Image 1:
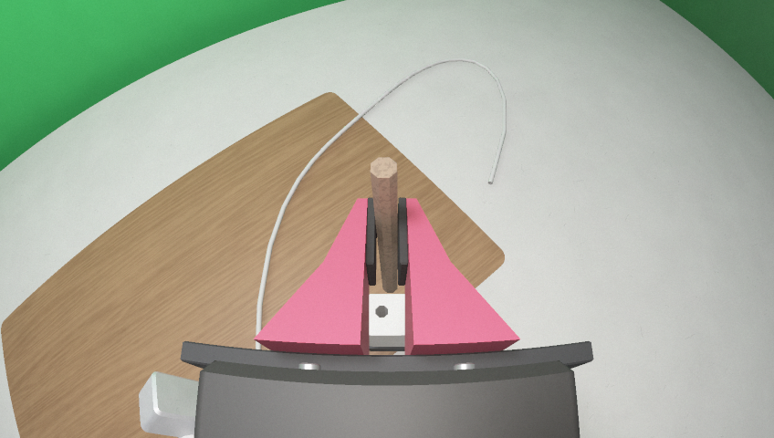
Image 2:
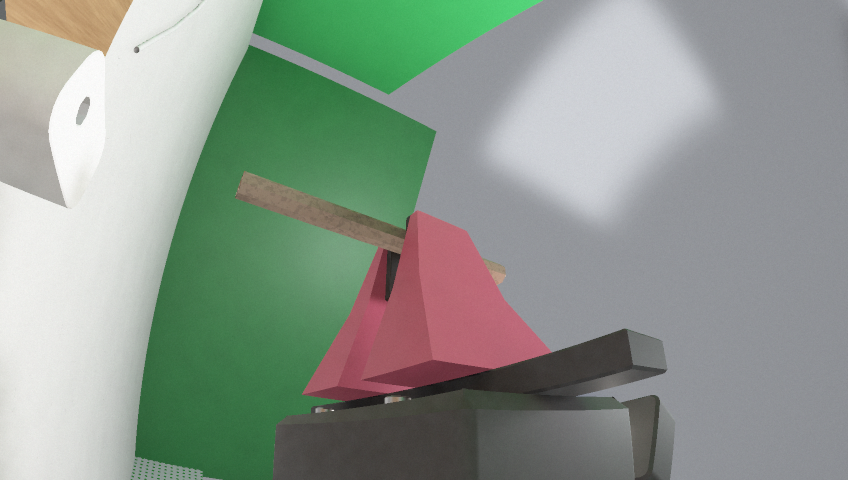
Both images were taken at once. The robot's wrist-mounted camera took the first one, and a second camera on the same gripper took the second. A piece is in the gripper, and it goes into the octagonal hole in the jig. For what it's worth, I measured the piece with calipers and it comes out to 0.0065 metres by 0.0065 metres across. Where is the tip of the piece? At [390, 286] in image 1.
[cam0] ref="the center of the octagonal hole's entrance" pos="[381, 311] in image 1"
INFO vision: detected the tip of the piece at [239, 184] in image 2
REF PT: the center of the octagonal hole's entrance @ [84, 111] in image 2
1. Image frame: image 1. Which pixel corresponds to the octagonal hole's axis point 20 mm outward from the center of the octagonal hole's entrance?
[380, 300]
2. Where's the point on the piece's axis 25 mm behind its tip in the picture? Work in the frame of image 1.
[388, 263]
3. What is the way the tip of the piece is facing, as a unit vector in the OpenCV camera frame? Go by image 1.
[0.03, 0.51, 0.86]
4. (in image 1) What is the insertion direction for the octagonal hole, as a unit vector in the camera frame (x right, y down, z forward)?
[0.03, 0.51, 0.86]
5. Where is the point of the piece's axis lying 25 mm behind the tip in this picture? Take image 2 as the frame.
[332, 217]
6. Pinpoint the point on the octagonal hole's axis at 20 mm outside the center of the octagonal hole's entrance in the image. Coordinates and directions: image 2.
[155, 137]
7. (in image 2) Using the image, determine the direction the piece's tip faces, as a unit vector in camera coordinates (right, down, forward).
[-0.82, -0.30, -0.49]
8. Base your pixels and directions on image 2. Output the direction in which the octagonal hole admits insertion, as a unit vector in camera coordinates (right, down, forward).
[-0.82, -0.30, -0.49]
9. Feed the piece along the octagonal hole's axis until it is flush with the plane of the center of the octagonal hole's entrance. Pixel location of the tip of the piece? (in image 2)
[84, 128]
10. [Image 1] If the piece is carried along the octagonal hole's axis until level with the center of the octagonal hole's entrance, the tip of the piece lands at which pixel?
[391, 312]
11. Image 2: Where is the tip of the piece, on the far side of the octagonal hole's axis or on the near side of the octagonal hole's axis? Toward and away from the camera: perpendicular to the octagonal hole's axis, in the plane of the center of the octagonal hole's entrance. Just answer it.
Far side
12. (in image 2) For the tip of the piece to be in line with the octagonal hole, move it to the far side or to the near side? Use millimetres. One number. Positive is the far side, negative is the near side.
-4
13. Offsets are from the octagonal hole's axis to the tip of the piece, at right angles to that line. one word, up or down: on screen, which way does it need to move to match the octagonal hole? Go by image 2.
up
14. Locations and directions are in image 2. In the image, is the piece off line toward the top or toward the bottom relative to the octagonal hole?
Toward the bottom
